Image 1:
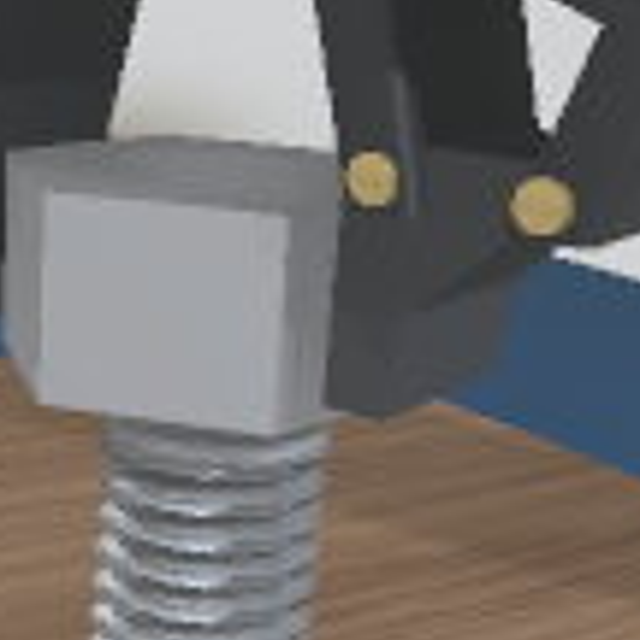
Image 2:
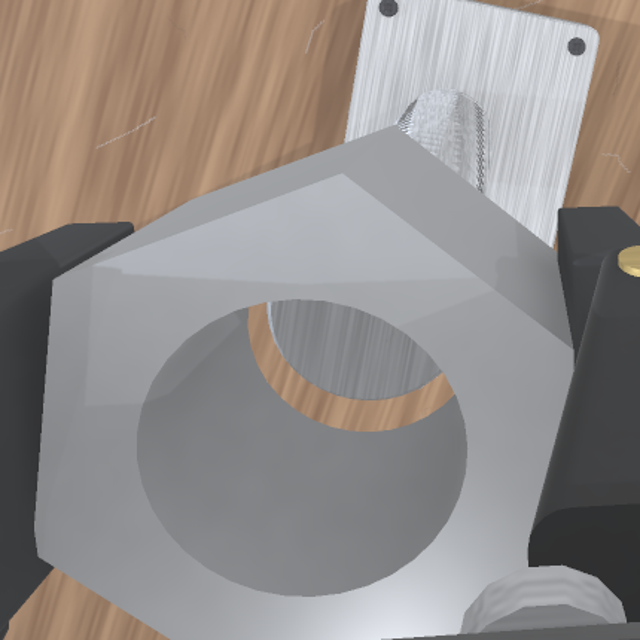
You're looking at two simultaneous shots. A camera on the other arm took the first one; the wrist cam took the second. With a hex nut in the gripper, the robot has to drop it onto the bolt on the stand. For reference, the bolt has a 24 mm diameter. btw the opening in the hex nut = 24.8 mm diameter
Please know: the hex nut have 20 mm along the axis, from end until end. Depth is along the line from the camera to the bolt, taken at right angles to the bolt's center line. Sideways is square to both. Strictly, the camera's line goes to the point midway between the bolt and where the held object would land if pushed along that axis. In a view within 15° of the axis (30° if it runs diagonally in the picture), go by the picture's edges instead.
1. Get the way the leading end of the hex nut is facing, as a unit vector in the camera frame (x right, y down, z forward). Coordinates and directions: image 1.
[-0.01, 0.94, 0.34]

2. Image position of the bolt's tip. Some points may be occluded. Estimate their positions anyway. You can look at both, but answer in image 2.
(367, 313)

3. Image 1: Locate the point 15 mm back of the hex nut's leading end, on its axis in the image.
(214, 222)

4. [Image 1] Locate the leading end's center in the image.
(206, 366)

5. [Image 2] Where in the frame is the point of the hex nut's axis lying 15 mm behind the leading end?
(325, 410)

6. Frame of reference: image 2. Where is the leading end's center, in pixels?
(366, 325)

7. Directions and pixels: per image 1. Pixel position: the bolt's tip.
(217, 414)

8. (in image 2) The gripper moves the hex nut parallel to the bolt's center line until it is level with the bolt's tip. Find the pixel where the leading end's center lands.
(375, 302)

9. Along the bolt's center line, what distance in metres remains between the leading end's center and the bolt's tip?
0.0051 m

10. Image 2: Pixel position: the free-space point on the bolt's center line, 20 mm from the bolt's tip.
(317, 429)

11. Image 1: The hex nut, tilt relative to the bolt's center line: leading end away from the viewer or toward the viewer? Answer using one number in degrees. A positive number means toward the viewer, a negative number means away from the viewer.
-2

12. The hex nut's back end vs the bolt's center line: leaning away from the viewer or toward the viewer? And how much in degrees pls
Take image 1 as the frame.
2° toward

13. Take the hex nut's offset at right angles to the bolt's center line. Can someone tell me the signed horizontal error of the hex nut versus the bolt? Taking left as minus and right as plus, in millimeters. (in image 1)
-1.5 mm

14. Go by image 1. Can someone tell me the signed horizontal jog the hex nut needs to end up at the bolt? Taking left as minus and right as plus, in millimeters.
+1.5 mm

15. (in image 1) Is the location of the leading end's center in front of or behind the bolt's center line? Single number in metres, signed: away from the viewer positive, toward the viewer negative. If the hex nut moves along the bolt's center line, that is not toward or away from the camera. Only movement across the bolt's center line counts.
-0.0005

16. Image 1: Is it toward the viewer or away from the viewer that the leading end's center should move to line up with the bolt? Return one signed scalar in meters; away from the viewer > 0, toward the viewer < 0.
0.0005

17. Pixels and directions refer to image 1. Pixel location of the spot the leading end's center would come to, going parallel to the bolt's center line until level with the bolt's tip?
(203, 414)

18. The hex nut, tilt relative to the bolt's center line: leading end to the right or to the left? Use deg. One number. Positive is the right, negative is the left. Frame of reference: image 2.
1
